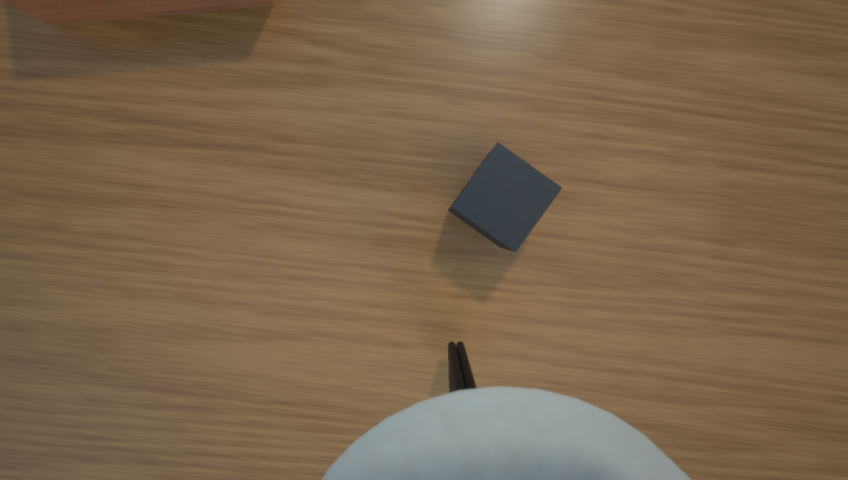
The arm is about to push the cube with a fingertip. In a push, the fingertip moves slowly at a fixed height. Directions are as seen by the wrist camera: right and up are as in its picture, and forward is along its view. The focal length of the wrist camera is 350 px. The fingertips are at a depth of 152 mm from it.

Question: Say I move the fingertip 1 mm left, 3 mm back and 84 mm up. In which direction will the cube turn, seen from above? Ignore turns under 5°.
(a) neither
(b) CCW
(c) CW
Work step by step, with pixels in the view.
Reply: The push goes from (456, 364) to (454, 168).
In the view, it goes mostly up.
The center of mass is at (499, 200).
The push's line passes left of the center of mass.
Pushing up, left of the center of mass, turns it clockwise.
Answer: c

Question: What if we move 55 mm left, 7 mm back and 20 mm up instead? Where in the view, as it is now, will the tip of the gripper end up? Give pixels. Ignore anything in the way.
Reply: (325, 322)

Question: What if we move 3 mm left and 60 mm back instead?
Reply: (465, 446)

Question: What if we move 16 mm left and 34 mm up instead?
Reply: (419, 285)

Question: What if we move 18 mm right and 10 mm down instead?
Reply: (497, 387)
